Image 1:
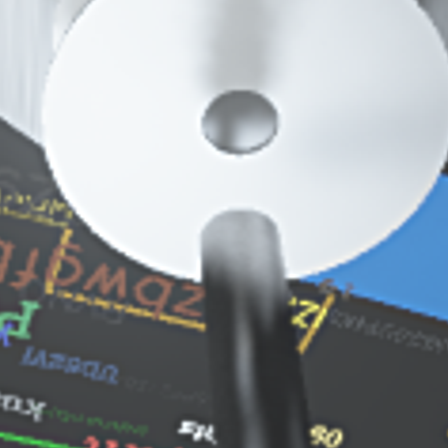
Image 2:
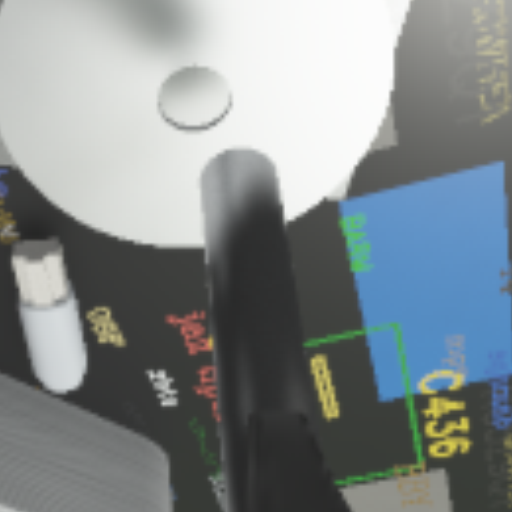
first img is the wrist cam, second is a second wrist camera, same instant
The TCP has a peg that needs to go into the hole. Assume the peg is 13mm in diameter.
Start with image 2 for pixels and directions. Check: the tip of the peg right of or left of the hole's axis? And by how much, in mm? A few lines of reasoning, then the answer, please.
Tip at [238, 180], hole at [194, 99]
Gap along the axis ≈ 27.0 mm
Pushed straight in, it lands at [228, 89]
Its miss has a component of 34.1 px right
Scale that way ≈ 5.51 px/mm
Offset = 34.1 / 5.51 = 6.2 mm
Answer: 6.2 mm right
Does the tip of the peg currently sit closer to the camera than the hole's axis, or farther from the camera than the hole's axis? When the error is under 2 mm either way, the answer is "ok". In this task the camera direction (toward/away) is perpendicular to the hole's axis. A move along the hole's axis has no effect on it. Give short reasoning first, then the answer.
Image 2: tip at [238, 180], hole at [194, 99]
Image 1: tip at [239, 240], hole at [240, 123]
Let g be the gap along the axis, d the offset away from image 2's camera, and s the offset to the right in image 2
s ≈ 6.2 mm
In image 2 it looks 13.4 mm out along the axis: 0.54 g + 0.84 d - 0.02 s = 13.4
In image 1 it looks 18.8 mm out along the axis: 0.52 g - 0.52 d + 0.68 s = 18.8
Solving: g = 26.9 mm, d = -1.2 mm
Answer: ok
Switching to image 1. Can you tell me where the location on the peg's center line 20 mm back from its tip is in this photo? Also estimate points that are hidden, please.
[249, 322]
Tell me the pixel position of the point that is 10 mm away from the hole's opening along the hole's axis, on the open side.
[244, 153]
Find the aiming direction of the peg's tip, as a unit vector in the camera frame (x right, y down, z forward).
[-0.02, -0.77, 0.64]
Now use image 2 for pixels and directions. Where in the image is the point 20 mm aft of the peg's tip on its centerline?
[248, 261]
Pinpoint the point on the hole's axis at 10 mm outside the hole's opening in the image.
[197, 131]
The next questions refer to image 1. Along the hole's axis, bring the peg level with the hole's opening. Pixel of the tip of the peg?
[228, 151]
